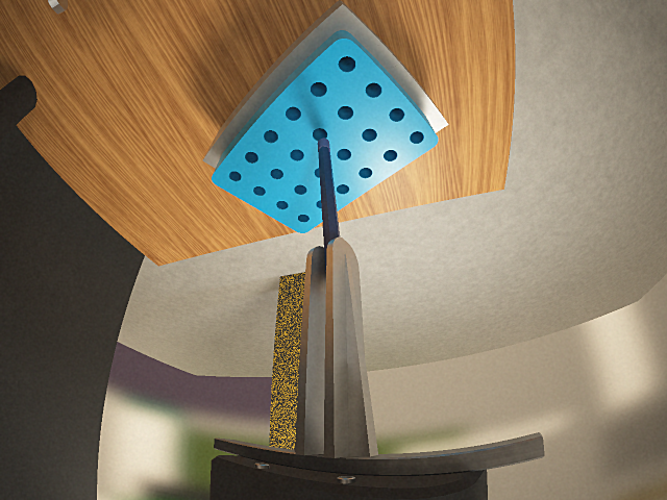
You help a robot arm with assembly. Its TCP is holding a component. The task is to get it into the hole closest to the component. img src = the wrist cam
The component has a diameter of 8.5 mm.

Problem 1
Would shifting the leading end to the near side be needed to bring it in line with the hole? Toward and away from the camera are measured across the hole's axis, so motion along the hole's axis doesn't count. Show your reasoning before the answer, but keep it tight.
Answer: Leading end at (323, 142), hole at (319, 134)
Gap along the axis ≈ 5.2 mm
Pushed straight in, it lands at (323, 138)
Its miss has a component of 4.0 px to the far side
Scale that way ≈ 1.15 px/mm
Offset = 4.0 / 1.15 = 3.5 mm
So: Yes
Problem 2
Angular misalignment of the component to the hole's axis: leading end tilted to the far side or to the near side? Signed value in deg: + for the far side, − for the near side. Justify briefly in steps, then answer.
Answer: If it were straight, the component would be seen about 32° from end-on
It's seen about 30° from end-on
Its rear end leans 32 - 30 = 2° to the near side, so its leading end points to the far side
So: 2
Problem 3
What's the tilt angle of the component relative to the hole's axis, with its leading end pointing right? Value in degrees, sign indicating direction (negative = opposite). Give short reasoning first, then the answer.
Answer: Leading end at (323, 142)
50 mm back along its center line: (327, 185)
If it were straight, that would be at (322, 187)
The difference has a component of 4.7 px right
At about 1.71 px/mm, that's 4.7 / 1.71 = 2.7 mm
Its rear end leans asin(2.7 / 50) = 3° that way, so its leading end points left
So: -3
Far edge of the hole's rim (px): (319, 140)
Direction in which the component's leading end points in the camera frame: [-0.07, -0.78, 0.62]
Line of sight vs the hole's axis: 31°
